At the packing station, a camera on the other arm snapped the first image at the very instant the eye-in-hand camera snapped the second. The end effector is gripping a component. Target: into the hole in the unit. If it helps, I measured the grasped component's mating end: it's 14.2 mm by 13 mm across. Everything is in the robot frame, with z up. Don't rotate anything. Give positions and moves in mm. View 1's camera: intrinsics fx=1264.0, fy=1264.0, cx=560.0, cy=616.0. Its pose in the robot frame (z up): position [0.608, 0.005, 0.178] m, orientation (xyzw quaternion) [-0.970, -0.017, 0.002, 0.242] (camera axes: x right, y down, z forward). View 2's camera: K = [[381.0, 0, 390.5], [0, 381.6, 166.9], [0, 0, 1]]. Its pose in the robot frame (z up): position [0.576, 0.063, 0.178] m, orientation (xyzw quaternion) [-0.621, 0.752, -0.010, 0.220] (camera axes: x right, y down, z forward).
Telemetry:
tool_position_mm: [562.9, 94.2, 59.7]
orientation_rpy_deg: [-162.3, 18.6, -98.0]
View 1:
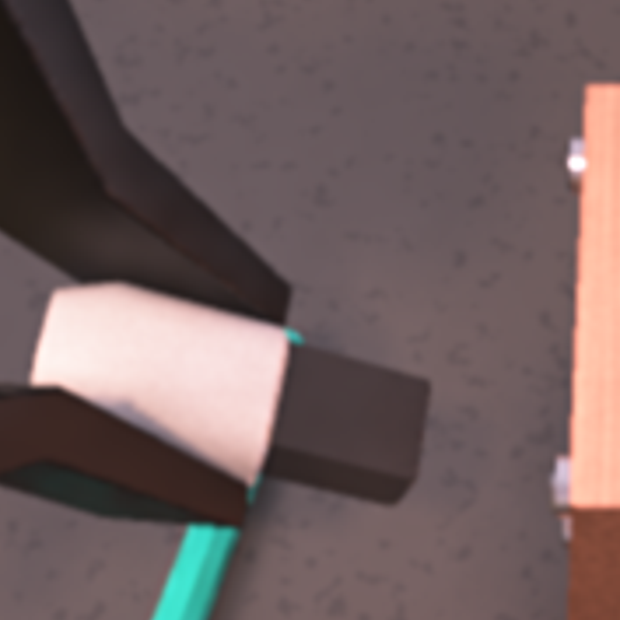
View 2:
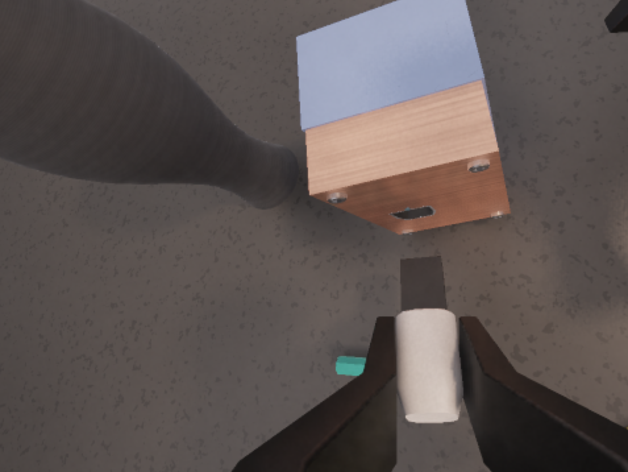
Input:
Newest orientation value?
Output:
[-162.3, 18.6, -98.0]
